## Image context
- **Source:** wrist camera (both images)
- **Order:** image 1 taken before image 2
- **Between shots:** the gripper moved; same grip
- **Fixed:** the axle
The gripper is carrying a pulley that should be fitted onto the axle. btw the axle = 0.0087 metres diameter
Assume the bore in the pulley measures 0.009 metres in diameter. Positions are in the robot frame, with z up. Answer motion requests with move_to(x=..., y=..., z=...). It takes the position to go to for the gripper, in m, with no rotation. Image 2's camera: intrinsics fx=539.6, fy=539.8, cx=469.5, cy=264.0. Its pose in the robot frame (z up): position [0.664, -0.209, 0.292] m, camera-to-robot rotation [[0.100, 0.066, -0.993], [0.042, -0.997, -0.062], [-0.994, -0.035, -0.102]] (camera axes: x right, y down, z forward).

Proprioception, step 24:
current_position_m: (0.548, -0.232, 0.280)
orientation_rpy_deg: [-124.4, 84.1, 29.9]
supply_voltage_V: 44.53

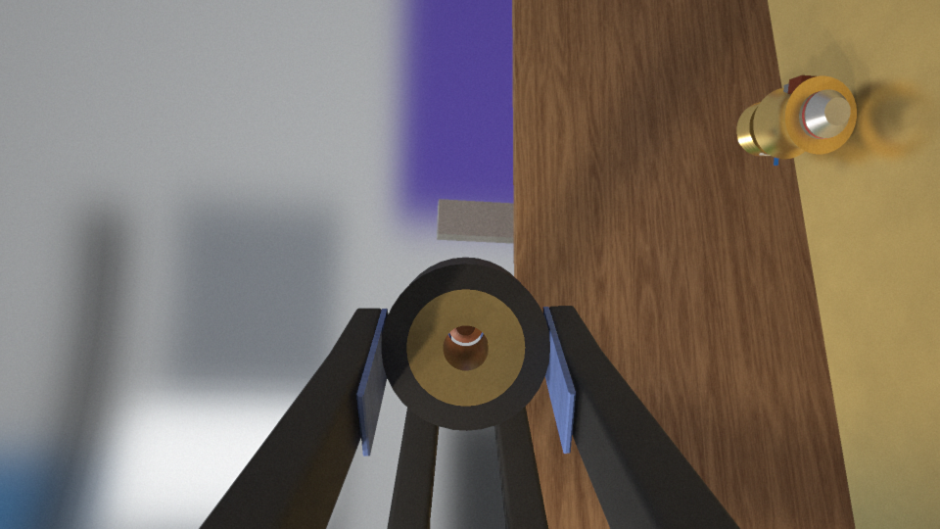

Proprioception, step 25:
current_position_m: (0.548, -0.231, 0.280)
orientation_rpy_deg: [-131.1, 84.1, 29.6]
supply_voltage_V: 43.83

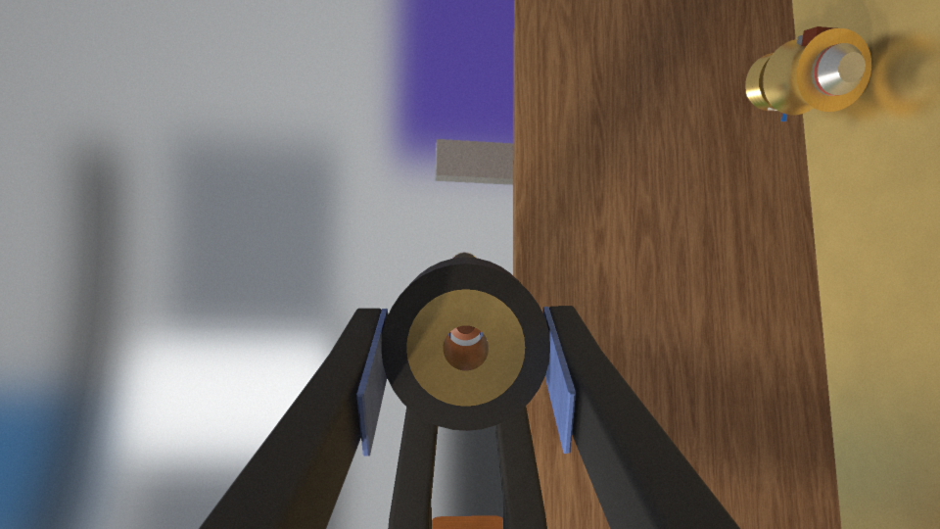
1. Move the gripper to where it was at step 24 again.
move_to(x=0.548, y=-0.232, z=0.280)
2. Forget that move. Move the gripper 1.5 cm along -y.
move_to(x=0.548, y=-0.246, z=0.280)
